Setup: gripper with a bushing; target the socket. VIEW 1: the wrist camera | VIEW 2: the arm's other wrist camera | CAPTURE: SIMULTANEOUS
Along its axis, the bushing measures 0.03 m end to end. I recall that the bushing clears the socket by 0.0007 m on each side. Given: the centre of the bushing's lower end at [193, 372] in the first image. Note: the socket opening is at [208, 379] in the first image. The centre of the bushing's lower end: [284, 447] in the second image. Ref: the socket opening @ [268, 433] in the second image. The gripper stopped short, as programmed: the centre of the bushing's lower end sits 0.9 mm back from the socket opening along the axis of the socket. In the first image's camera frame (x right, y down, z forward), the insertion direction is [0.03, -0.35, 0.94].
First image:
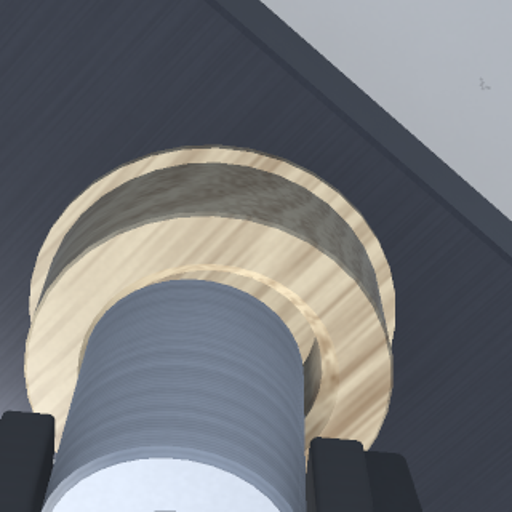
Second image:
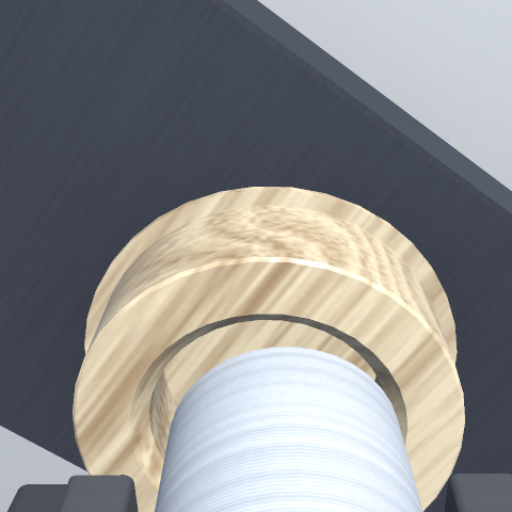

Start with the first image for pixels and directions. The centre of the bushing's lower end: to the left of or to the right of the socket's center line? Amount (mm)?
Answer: left, 1.9 mm
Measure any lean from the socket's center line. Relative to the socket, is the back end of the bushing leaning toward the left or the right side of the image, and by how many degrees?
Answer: Toward the left side, 2 degrees
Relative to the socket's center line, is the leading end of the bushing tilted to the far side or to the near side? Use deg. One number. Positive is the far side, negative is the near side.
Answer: -3
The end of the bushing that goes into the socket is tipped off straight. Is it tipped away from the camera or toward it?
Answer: toward
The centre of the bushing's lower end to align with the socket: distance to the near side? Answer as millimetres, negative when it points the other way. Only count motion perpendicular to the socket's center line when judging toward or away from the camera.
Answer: -1.4
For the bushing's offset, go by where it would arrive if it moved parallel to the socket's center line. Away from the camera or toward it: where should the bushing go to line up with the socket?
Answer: Away from it
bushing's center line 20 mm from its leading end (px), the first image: [178, 489]
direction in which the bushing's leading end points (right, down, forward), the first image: [0.06, -0.39, 0.92]
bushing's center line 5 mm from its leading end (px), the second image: [286, 476]
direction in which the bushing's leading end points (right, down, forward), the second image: [-0.02, -0.38, 0.93]
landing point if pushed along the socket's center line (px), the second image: [284, 442]
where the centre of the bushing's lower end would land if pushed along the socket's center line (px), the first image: [193, 368]
